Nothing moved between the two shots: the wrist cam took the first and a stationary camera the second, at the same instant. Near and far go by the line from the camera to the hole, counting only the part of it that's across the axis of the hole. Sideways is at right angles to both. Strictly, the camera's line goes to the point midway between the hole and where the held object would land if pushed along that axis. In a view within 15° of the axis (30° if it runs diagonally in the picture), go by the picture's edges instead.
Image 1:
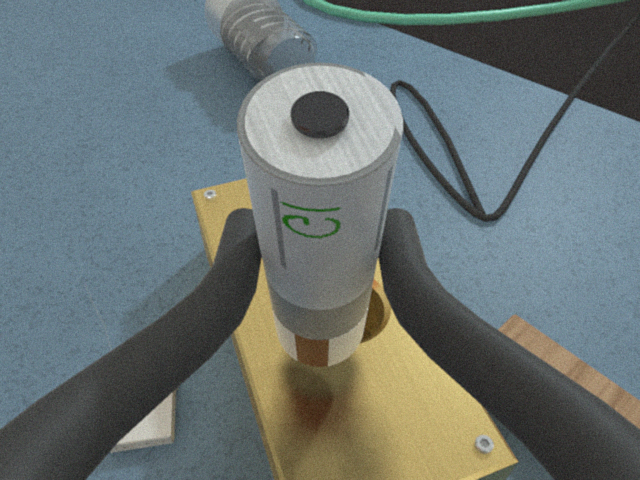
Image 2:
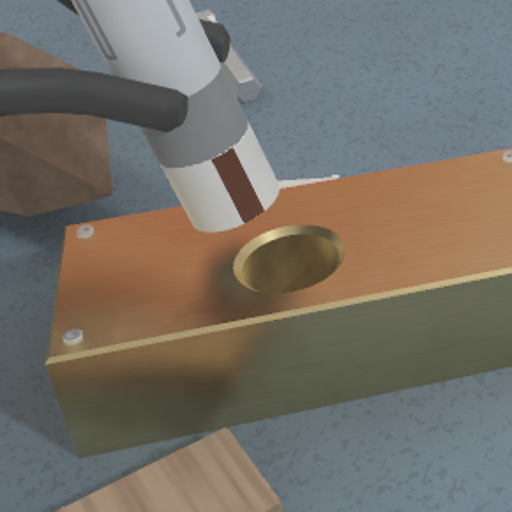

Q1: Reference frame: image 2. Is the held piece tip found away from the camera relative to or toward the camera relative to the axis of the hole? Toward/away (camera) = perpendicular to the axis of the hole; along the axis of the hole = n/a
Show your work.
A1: Image 2: tip at (236, 204), hole at (289, 257)
Image 1: tip at (320, 324), hole at (344, 305)
Let g be the gap along the axis, d the offset away from image 2's camera, and s the offset to the right in image 2
s ≈ -8.9 mm
In image 2 it looks 14.5 mm out along the axis: 0.8 g + 0.6 d + 0.01 s = 14.5
In image 1 it looks -5.6 mm across the axis (right is positive): -0.87 d - 0.48 s = -5.6
Solving: g = 9.7 mm, d = 11.3 mm
Final answer: away
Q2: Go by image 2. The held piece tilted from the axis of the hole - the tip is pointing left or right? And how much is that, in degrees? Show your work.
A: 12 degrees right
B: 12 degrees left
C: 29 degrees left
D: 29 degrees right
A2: Tip at (236, 204)
50 mm back along its center line: (139, 16)
If it were straight, that would be at (191, 11)
The difference has a component of 52.1 px left
At about 5.04 px/mm, that's 52.1 / 5.04 = 10.3 mm
Its back end leans asin(10.3 / 50) = 12° that way, so its tip points right
Final answer: A
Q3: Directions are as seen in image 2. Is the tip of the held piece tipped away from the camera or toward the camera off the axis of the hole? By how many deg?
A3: 5 degrees toward
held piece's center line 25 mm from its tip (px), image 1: (320, 277)
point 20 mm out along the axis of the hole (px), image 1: (346, 255)
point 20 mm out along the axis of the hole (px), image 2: (274, 186)
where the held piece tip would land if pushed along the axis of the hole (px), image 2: (244, 238)
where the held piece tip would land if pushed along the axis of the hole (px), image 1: (320, 346)
